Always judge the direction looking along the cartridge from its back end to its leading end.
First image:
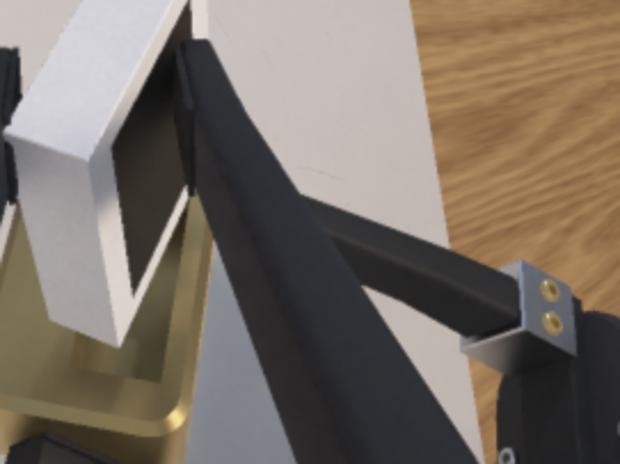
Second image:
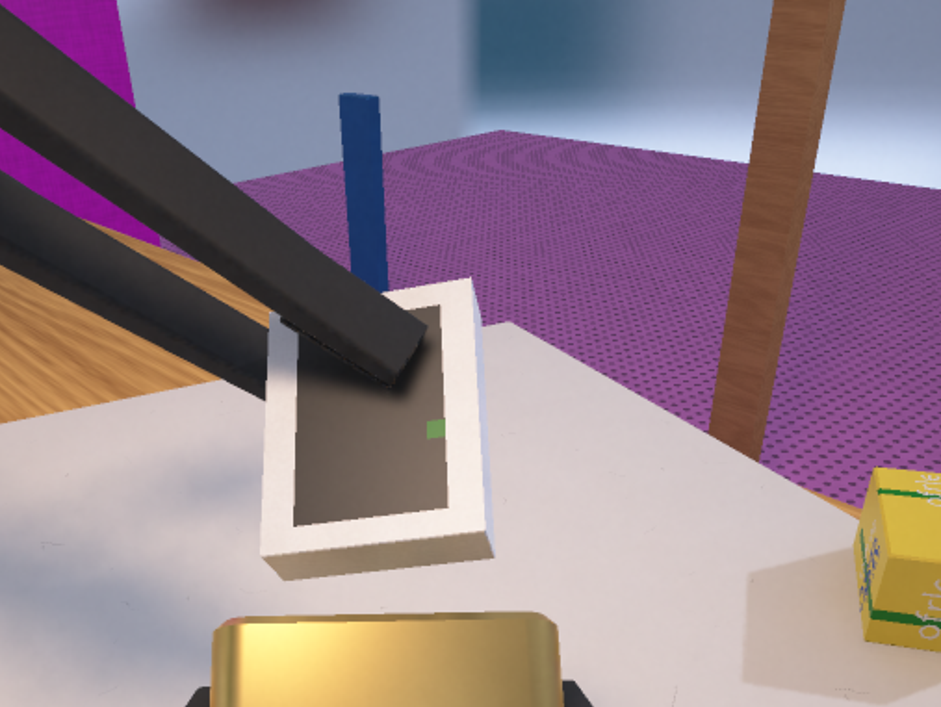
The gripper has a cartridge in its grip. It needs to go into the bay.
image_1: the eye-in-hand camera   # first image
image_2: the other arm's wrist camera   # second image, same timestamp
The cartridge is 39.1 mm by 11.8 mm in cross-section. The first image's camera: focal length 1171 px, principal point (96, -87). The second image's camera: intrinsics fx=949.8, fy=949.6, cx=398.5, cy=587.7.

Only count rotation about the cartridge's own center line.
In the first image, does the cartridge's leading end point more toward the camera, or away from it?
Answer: away
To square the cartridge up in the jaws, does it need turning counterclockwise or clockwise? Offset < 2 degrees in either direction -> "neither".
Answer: counterclockwise
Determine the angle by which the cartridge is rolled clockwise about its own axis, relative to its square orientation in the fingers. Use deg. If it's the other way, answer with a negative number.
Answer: 27
